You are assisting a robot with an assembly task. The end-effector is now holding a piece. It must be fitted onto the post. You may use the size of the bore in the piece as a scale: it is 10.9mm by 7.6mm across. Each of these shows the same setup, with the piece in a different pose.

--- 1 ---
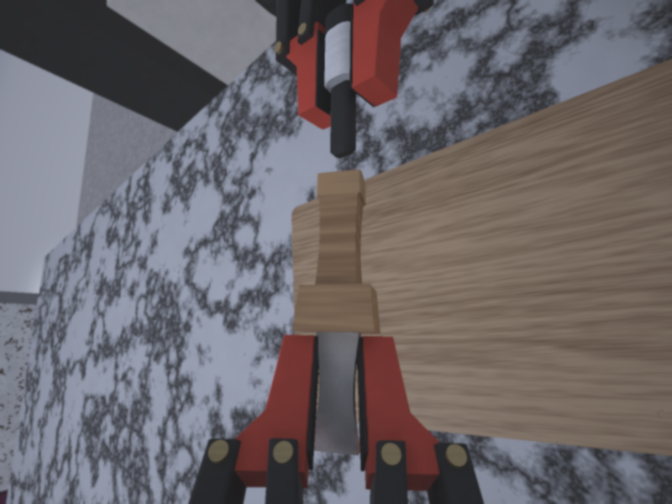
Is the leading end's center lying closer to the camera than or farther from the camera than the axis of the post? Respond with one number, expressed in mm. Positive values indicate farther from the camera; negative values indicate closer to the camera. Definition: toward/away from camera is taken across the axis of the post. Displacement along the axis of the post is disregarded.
0.0
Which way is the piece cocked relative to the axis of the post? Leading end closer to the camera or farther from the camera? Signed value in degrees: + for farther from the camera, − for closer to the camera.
6
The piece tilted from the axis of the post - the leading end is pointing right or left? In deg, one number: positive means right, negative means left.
1
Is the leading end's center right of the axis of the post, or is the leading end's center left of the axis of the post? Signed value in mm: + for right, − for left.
0.0
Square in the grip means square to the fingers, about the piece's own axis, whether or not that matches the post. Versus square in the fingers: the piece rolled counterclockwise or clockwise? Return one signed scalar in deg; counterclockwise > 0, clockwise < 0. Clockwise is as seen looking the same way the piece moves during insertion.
13

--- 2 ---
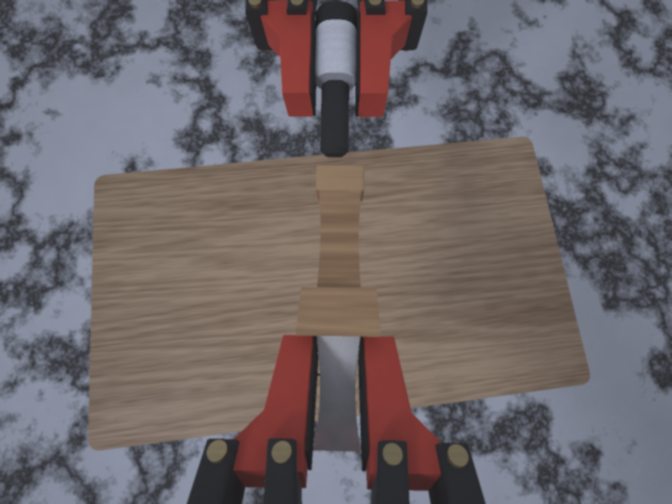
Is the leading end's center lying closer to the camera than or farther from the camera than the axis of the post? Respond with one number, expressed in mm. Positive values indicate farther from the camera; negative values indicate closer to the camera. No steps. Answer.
-2.8
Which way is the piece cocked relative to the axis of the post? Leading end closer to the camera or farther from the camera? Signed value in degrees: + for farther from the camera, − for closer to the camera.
0
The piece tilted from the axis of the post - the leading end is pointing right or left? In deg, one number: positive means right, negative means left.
0
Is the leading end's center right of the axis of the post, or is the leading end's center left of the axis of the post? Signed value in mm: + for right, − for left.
2.3
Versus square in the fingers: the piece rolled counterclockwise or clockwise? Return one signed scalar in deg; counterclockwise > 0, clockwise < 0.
1

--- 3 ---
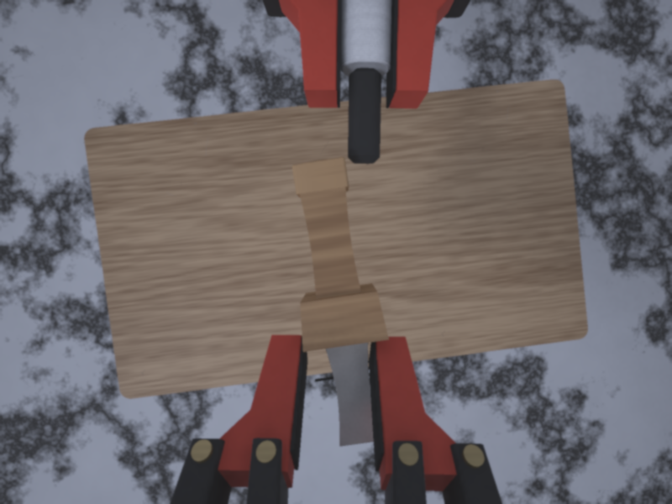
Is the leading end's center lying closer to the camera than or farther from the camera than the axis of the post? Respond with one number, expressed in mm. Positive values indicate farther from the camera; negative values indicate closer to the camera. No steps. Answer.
-3.6
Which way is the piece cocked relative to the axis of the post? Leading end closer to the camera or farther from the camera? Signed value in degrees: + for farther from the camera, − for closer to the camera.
1
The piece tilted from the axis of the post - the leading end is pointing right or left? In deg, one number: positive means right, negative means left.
-9
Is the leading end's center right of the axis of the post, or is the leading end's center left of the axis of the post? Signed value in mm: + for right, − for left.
-14.0
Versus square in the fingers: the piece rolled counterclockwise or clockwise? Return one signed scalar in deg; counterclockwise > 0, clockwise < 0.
0

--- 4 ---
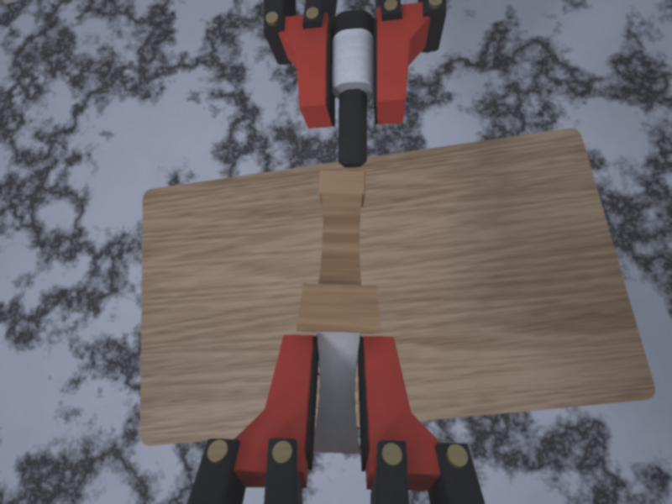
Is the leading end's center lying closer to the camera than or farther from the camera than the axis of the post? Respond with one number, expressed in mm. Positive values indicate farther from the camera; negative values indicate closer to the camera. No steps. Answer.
3.5
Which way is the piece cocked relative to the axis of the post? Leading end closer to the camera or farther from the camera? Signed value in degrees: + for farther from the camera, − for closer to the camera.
6
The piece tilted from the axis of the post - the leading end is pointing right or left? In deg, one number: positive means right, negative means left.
1
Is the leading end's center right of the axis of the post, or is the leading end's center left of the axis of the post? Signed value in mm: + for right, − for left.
-3.5
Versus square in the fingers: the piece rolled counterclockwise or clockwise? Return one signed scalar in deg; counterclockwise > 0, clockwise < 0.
0

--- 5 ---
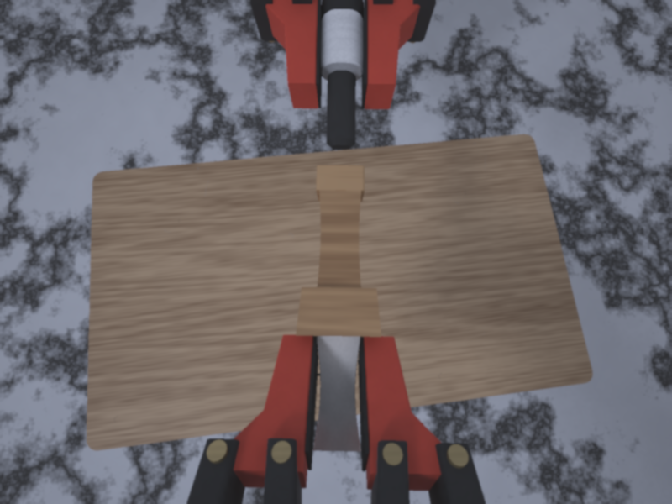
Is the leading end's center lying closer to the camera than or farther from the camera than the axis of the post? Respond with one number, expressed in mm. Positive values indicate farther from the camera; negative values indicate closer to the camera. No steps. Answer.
0.0
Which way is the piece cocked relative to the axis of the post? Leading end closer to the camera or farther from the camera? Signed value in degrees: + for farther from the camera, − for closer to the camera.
0
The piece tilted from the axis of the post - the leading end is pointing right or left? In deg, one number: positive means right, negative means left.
0
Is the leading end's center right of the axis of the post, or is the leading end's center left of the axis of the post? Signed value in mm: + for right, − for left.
0.0
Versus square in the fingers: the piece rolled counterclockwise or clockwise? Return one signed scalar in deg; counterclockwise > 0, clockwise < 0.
0

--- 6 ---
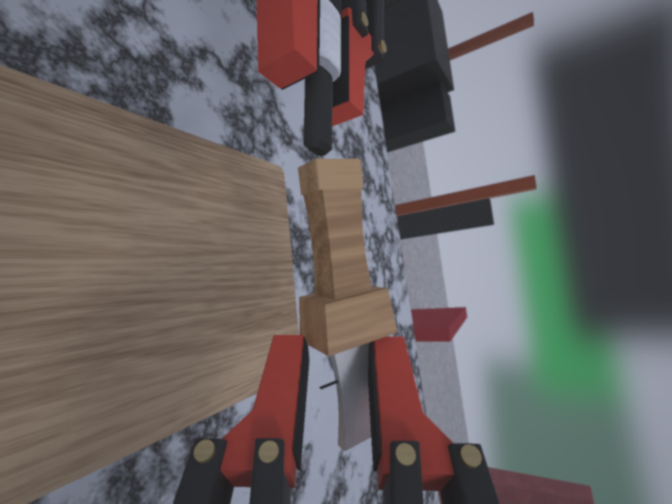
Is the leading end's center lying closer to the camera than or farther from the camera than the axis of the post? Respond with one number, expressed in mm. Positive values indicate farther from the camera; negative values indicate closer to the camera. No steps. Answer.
-2.6
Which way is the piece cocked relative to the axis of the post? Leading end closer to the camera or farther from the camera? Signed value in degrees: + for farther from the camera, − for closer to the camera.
-14
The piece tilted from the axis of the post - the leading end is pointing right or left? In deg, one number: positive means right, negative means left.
-7
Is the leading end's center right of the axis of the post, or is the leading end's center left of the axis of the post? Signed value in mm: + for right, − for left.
3.4
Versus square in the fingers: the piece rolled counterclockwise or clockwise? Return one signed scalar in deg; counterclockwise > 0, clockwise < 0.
-33

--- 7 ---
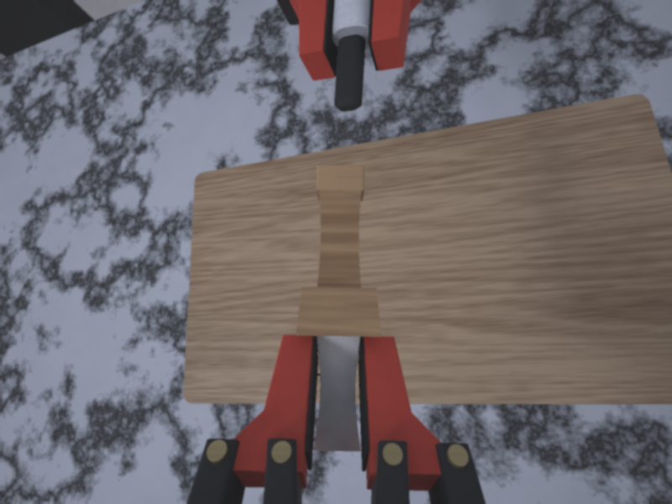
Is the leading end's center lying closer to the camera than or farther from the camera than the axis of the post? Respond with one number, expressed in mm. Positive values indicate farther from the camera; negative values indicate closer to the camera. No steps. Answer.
-1.7
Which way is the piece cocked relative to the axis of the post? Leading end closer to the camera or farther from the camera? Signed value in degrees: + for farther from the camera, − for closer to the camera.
0
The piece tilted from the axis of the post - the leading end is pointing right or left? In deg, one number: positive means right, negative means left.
-3
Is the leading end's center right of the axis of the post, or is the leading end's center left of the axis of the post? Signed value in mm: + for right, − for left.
-1.1
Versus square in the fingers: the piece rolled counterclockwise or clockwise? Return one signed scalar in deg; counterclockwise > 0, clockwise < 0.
0
